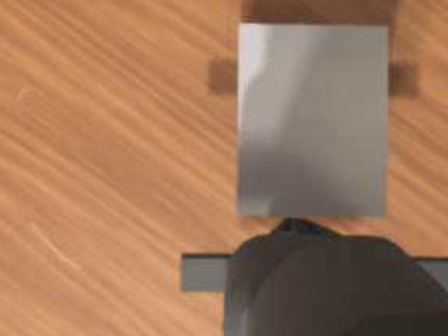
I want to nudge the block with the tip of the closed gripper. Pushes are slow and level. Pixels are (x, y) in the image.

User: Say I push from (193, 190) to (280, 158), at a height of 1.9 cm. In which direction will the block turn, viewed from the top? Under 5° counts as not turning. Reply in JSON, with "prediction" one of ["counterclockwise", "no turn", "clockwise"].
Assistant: {"prediction": "counterclockwise"}
